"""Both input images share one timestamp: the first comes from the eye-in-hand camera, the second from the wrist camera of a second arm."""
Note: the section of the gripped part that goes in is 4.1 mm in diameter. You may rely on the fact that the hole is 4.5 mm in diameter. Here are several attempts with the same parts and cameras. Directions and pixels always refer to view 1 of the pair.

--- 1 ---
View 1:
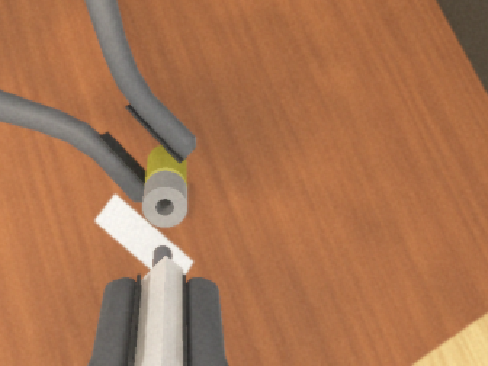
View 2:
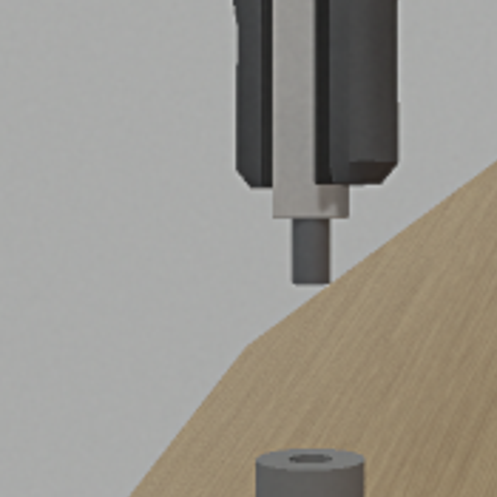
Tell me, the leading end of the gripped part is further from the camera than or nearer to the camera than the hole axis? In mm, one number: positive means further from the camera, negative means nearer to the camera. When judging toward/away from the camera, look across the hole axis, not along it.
0.0
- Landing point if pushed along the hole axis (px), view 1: (164, 207)

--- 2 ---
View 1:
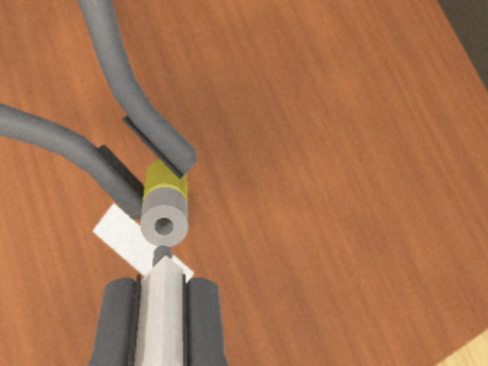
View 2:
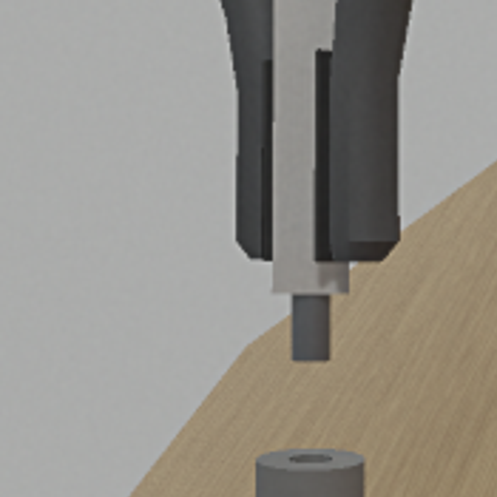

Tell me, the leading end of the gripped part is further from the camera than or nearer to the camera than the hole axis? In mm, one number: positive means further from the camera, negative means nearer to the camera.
0.0
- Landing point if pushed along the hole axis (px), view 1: (164, 226)

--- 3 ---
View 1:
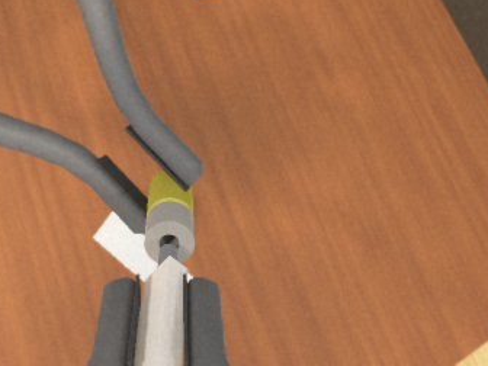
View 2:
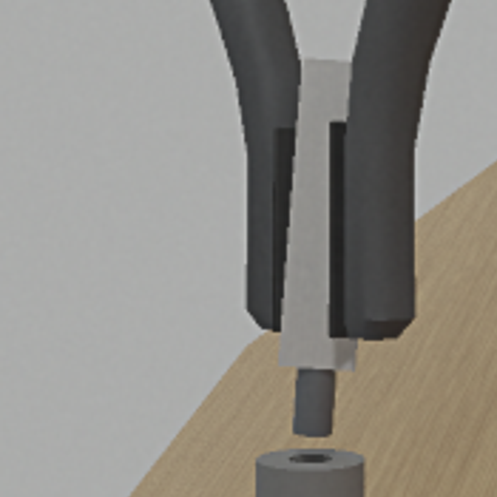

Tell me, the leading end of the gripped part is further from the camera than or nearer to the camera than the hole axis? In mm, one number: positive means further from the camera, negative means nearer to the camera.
0.2
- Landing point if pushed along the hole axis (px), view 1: (169, 244)

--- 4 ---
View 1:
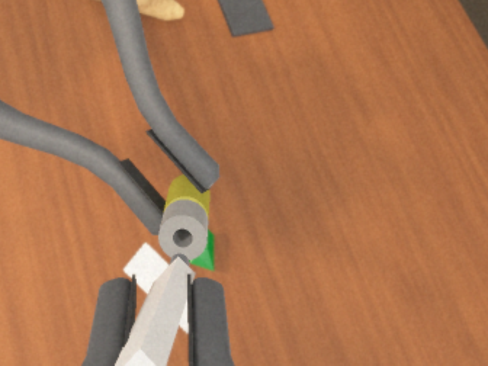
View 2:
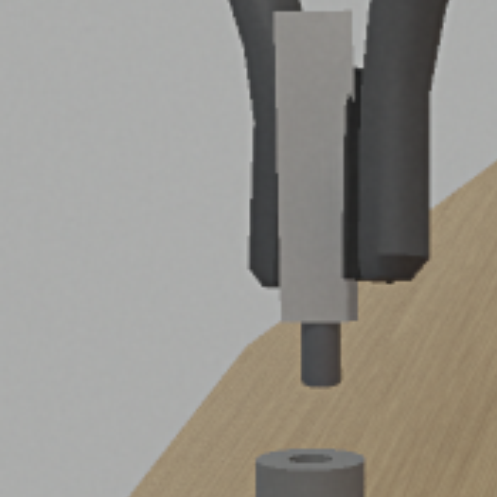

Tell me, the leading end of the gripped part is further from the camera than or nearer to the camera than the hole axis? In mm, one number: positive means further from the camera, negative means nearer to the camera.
1.4
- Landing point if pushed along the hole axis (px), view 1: (182, 244)

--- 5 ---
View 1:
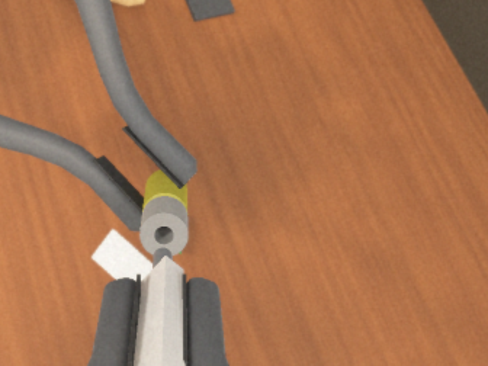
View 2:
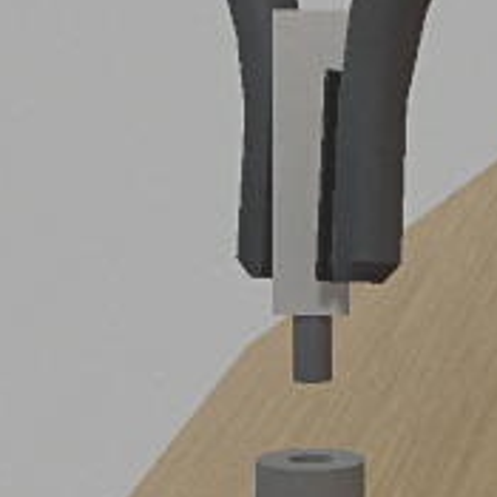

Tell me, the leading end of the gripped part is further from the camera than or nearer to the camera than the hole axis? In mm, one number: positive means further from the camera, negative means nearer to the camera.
0.1
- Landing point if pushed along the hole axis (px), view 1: (163, 235)
